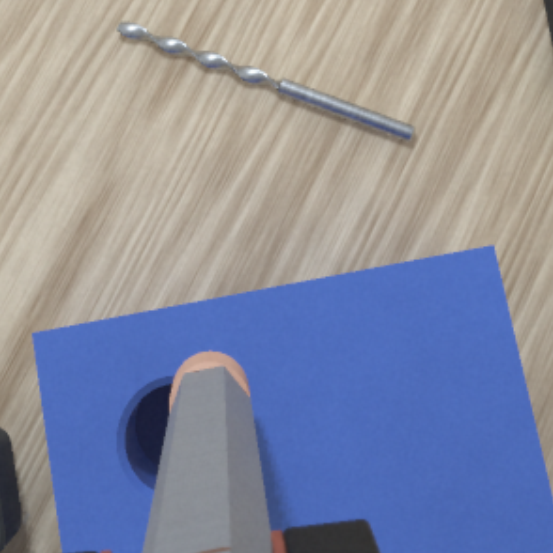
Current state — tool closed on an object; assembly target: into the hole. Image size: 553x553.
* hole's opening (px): (177, 439)
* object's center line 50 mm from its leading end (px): (208, 464)
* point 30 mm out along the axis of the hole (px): (172, 461)
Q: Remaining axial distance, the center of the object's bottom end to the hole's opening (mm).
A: Hard to tell when looking along the axis: probably 0 to 23 mm. A look from the side would settle it.
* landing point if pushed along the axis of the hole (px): (210, 386)
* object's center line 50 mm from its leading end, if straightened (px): (211, 417)
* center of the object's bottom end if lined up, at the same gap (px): (175, 447)
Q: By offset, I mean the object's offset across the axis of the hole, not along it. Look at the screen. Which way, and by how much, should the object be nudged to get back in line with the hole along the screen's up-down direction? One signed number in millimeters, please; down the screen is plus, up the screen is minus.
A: +7 mm
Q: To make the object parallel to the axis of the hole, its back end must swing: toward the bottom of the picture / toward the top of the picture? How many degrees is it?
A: up, 5.3°
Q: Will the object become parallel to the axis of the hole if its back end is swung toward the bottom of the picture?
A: no
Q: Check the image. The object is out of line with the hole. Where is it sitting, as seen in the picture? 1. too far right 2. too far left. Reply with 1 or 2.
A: 1
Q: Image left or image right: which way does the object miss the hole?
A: Image right
